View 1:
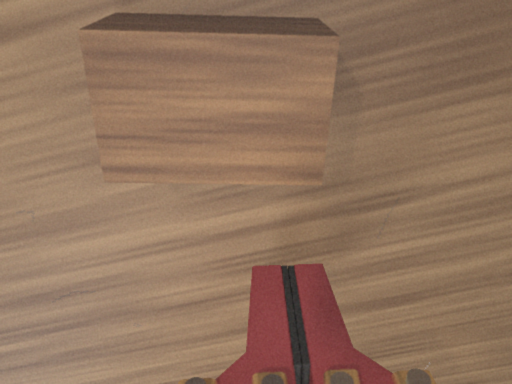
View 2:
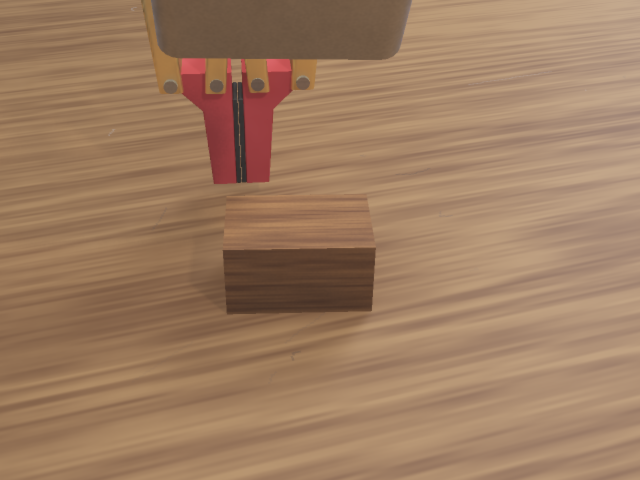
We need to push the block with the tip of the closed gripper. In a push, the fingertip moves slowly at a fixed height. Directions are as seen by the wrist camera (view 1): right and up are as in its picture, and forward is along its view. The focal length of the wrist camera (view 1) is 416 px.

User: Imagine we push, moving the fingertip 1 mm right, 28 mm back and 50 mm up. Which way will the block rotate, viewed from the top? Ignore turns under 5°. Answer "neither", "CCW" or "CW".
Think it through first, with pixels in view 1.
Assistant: The push goes from [287, 283] to [301, 86].
In view 1, it goes mostly up.
The center of mass is at [216, 96]. Projected to the push's height, it's at [217, 90].
The push's line passes right of the center of mass.
Pushing up, right of the center of mass, turns it counterclockwise.
Answer: CCW
